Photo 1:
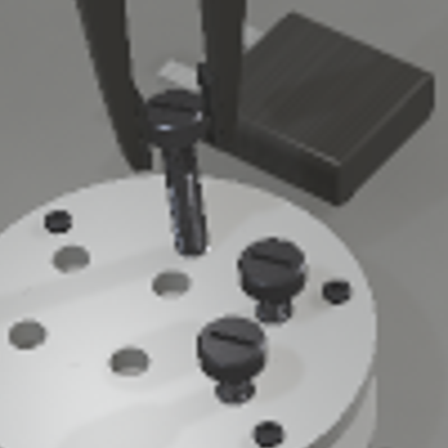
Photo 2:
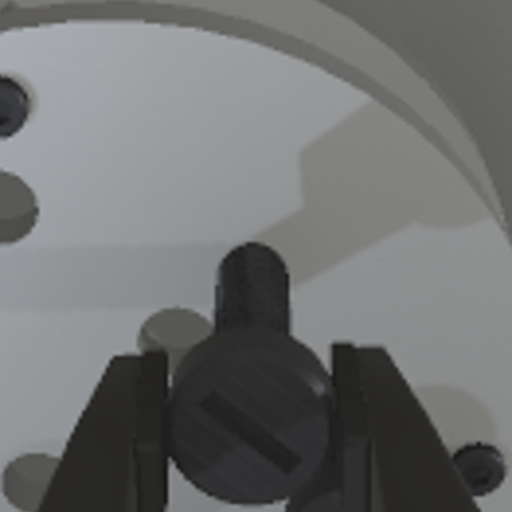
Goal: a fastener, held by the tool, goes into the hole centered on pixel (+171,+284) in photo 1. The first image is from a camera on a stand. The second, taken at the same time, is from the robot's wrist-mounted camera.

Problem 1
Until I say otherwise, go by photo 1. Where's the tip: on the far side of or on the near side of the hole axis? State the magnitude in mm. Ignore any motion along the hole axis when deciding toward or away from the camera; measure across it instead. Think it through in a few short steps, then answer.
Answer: Photo 1: tip at [192, 247], hole at [171, 284]
Photo 2: tip at [252, 275], hole at [177, 342]
Let g be the gap along the axis, d the offset away from photo 1's camera, and s the offset to the right in photo 1
s ≈ 5.7 mm
In photo 1 it looks 8.2 mm out along the axis: 0.69 g + 0.73 d = 8.2
In photo 2 it looks -7.7 mm out along the axis: 0.49 g - 0.85 d + 0.19 s = -7.7
Solving: g = 0.6 mm, d = 10.7 mm
Answer: Far side, 10.7 mm

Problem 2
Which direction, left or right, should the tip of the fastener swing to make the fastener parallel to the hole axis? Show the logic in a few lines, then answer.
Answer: Tip at [192, 247]
30 mm back along its center line: [177, 146]
If it were straight, that would be at [185, 155]
The difference has a component of 7.2 px left
At about 4.39 px/mm, that's 7.2 / 4.39 = 1.6 mm
Its tail end leans asin(1.6 / 30) = 3° that way, so its tip points right
Answer: Left

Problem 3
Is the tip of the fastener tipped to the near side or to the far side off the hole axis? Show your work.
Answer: Tip at [192, 247]
30 mm back along its center line: [177, 146]
If it were straight, that would be at [185, 155]
The difference has a component of 10.8 px to the far side
At about 3.05 px/mm, that's 10.8 / 3.05 = 3.5 mm
Its tail end leans asin(3.5 / 30) = 7° that way, so its tip points to the near side
Answer: Near side
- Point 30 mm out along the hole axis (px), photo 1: [163, 192]
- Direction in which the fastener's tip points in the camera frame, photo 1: [0.14, 0.81, 0.57]
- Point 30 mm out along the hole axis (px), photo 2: [170, 492]
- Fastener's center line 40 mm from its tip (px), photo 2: [250, 427]
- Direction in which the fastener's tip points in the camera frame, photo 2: [-0.02, -0.19, 0.98]
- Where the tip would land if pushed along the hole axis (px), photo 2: [252, 273]
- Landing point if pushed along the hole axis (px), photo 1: [193, 249]

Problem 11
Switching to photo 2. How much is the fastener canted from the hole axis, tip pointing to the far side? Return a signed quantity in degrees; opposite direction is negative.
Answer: 7

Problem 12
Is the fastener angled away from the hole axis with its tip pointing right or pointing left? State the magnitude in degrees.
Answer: Right, 1°

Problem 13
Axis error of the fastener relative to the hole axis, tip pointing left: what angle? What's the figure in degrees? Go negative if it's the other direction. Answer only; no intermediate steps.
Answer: -1

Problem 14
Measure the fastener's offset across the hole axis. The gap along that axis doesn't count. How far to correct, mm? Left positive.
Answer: 8.3 mm

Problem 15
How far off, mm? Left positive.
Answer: -8.3 mm
